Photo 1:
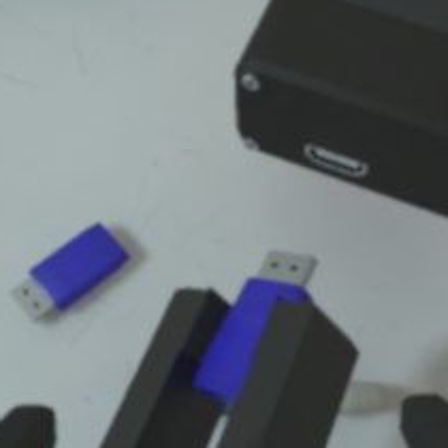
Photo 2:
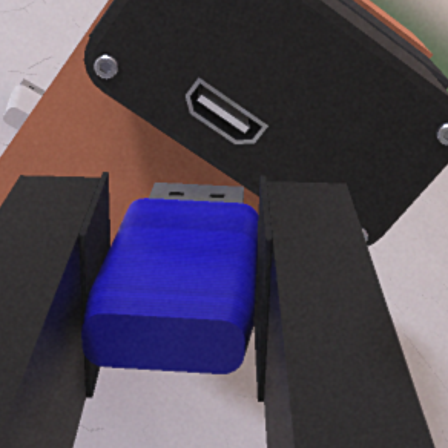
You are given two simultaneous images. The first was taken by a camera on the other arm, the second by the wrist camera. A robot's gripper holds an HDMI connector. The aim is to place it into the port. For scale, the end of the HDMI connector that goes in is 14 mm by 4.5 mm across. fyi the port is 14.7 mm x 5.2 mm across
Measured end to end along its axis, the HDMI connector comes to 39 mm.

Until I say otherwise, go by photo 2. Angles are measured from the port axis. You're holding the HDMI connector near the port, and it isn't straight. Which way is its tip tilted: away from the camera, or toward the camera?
away
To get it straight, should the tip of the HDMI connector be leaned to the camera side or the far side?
Lean it 2° to the camera side.
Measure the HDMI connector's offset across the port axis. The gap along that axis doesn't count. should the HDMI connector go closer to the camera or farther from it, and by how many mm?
closer to the camera, 4 mm
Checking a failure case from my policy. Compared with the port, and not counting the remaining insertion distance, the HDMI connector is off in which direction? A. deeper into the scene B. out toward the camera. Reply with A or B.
A
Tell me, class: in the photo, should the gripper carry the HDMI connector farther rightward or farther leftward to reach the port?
It should carry it farther rightward.
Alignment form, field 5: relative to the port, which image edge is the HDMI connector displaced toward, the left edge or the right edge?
Left edge
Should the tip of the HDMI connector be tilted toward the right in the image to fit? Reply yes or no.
no
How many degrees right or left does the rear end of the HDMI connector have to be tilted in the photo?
4° right.
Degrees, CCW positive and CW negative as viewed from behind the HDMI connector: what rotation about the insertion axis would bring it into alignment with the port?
-35°
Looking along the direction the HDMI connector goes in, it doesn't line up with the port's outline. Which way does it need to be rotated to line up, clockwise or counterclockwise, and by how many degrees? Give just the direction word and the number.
clockwise 35
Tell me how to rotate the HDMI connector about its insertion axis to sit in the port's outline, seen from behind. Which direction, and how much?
Clockwise, 35 degrees
